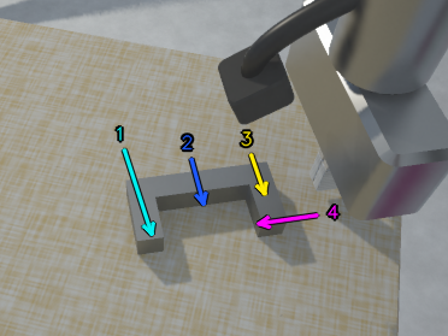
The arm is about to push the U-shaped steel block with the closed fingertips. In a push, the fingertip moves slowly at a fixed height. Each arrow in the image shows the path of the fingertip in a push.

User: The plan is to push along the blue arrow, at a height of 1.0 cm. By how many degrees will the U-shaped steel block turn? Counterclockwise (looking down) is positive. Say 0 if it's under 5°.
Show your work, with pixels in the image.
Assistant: The push goes from [191, 159] to [203, 203].
In the image, it goes mostly down.
The center of mass is at [201, 199].
The push's line passes through the center of mass.
Pushing down, through the center of mass, slides it with almost no turn.
Answer: 0
